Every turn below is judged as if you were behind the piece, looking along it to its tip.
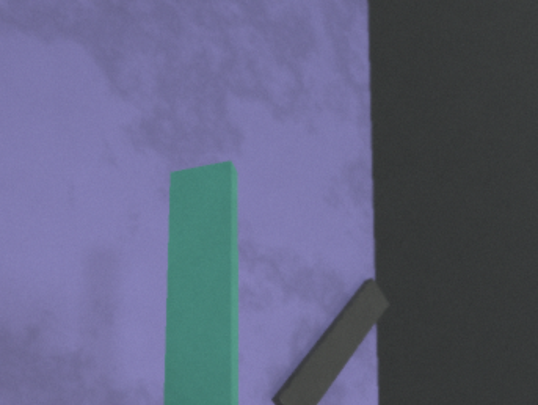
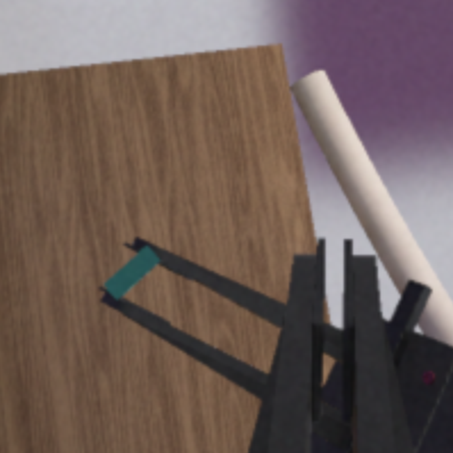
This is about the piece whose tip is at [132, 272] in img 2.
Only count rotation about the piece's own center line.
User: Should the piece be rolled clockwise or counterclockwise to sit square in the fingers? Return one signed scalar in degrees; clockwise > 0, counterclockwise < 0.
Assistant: 20
